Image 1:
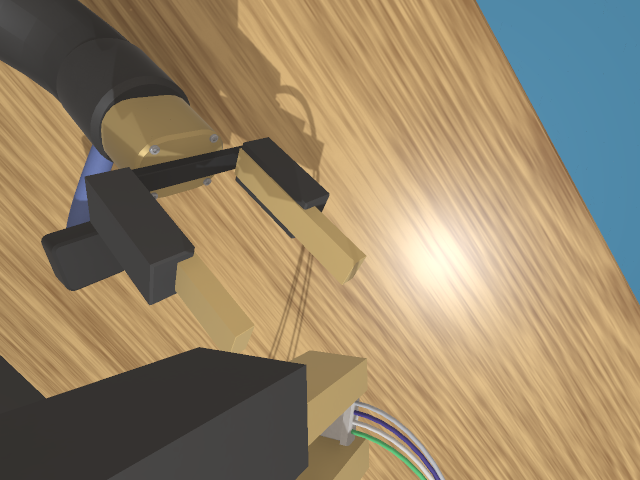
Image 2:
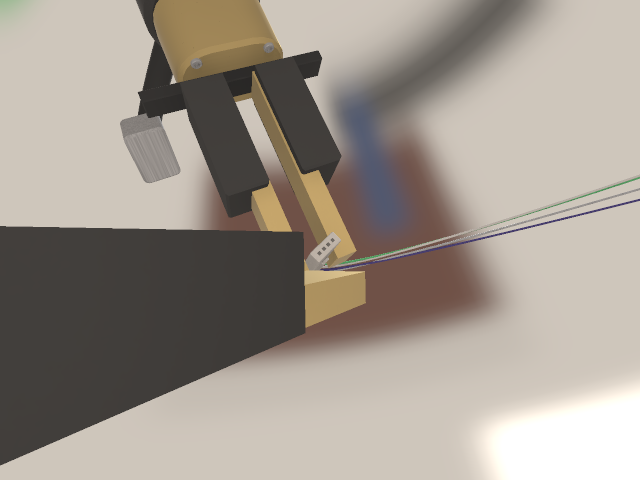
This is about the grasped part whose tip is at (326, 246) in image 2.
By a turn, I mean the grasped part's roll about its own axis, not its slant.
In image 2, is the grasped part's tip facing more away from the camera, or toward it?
toward
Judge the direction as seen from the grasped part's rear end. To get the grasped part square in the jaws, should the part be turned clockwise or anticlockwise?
anticlockwise
